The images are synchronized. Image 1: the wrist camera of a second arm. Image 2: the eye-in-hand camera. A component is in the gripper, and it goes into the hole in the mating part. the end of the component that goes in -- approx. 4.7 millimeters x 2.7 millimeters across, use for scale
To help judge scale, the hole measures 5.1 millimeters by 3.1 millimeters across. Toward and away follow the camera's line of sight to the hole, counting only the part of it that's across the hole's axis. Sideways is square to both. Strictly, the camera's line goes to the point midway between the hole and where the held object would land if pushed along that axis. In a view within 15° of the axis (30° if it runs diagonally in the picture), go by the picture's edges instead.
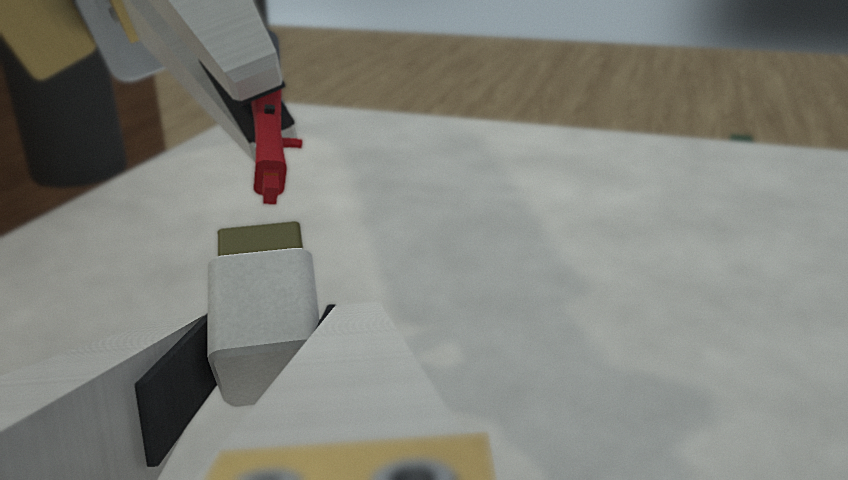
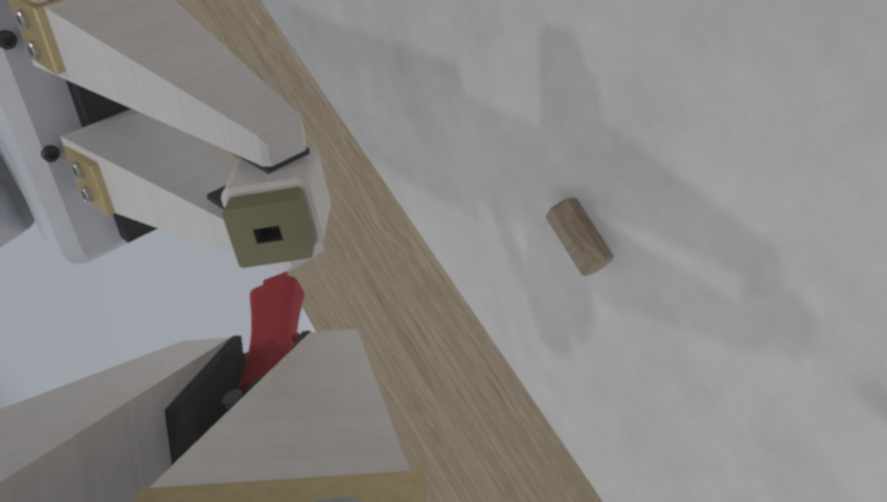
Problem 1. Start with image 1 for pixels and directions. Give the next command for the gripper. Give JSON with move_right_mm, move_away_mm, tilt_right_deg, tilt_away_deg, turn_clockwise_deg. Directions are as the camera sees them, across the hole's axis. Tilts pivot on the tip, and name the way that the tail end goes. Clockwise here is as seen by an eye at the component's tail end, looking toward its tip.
{"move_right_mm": -1.8, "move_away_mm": -4.0, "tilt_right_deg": -1, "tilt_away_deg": -6, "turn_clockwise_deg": 11}
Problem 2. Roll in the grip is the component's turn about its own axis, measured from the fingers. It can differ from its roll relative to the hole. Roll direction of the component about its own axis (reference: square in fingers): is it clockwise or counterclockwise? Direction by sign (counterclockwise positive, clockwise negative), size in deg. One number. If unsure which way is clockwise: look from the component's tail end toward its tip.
16
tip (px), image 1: (270,196)
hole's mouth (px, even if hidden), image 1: (263,252)
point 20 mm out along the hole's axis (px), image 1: (259,165)
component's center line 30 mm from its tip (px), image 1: (266,99)
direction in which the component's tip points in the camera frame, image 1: [0.16, 0.73, -0.67]
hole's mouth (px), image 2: (268,234)
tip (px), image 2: (278,280)
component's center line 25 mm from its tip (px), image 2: (271,365)
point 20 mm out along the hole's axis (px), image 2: (249,289)
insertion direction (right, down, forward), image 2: [-0.03, -0.51, 0.86]
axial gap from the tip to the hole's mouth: 15.8 mm
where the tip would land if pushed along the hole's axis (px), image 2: (290,238)
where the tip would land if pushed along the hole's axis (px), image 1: (275,264)
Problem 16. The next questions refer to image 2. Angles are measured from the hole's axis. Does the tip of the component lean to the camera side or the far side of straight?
It leans to the far side, by 3°.
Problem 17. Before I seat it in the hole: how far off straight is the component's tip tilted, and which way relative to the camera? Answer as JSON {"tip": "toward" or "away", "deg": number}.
{"tip": "away", "deg": 3}
